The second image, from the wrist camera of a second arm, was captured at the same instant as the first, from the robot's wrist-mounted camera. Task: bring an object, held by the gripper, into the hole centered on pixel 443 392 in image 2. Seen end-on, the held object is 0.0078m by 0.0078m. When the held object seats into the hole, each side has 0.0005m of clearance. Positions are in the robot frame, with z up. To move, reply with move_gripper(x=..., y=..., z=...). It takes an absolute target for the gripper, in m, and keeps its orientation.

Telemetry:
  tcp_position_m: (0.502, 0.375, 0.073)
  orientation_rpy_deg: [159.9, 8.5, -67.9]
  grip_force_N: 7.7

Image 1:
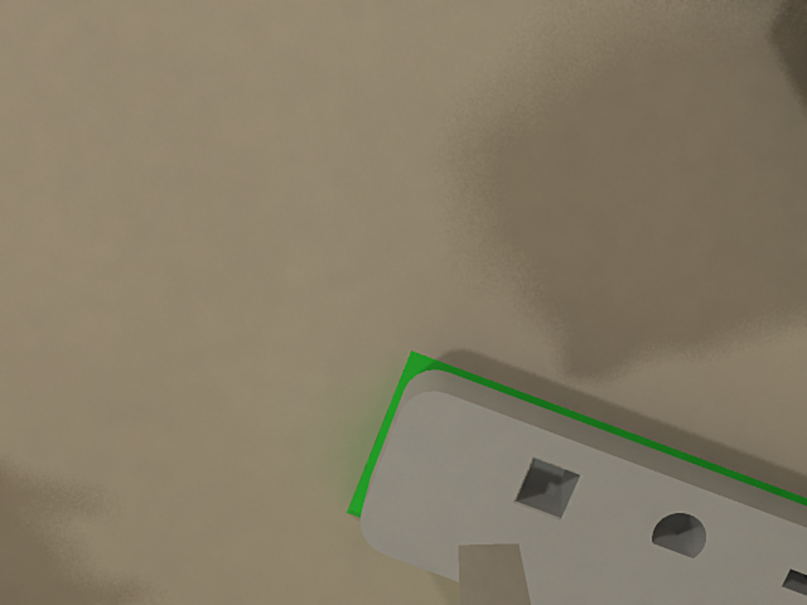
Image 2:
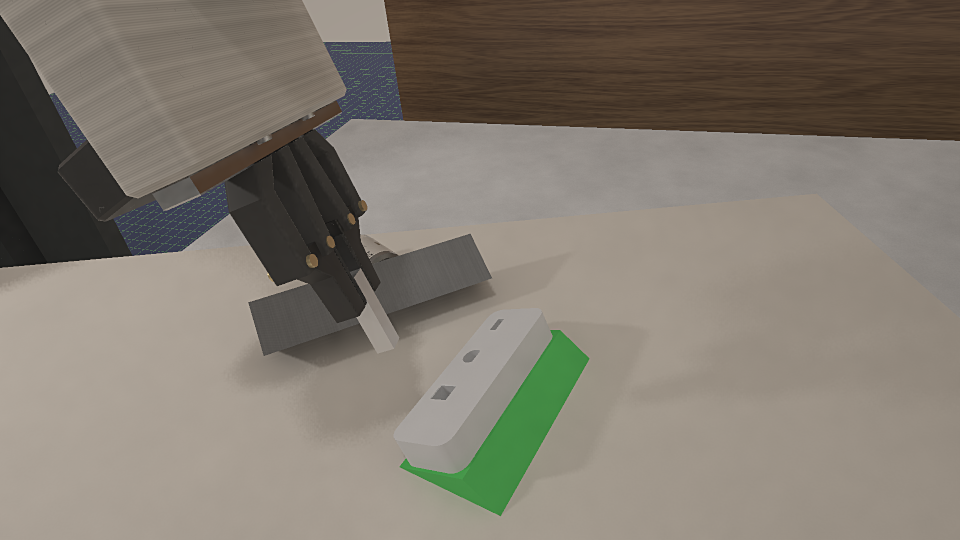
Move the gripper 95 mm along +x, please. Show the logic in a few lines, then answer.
Now at (0.502, 0.375, 0.073)
Move by (0.095, 0.000, 0.000)
x: 0.502 + 0.095 = 0.597
y: 0.375 + 0.000 = 0.375
z: 0.073 + 0.000 = 0.073
So: move_gripper(x=0.597, y=0.375, z=0.073)
